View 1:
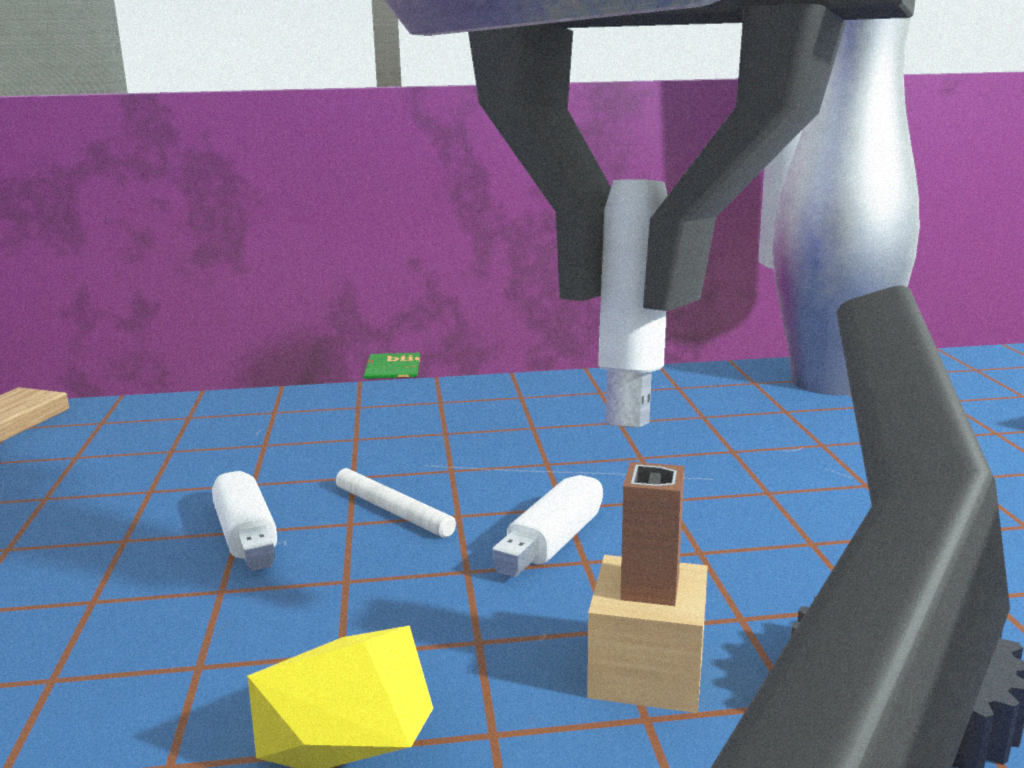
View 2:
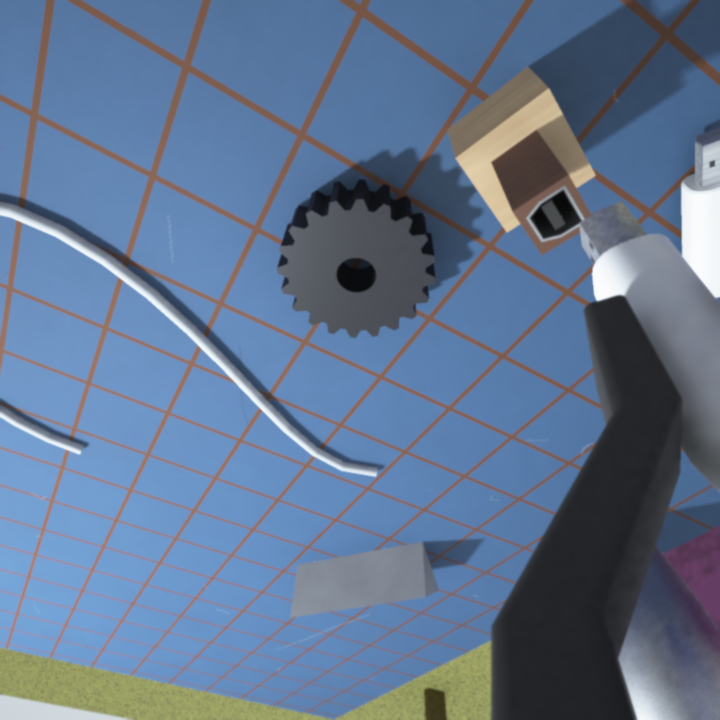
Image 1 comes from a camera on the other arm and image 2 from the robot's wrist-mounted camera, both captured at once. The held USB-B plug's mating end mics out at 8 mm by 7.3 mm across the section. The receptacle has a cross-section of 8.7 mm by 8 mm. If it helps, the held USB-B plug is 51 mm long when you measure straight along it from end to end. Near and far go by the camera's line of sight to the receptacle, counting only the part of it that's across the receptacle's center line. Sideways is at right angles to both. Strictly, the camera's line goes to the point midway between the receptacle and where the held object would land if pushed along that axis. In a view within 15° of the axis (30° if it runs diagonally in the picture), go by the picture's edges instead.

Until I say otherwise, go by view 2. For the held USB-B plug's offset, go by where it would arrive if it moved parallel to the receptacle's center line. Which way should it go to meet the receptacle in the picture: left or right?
Left
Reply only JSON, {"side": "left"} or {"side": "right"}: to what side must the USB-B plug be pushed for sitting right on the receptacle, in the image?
{"side": "left"}
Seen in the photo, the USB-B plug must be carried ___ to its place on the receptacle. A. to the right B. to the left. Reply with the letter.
B
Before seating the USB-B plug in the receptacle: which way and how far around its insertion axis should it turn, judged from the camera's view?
counterclockwise 16°
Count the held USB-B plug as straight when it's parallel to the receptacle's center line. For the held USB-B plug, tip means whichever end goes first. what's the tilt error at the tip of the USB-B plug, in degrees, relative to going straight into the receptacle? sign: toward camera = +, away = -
+12°
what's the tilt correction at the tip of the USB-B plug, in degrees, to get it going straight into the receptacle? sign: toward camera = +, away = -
-12°
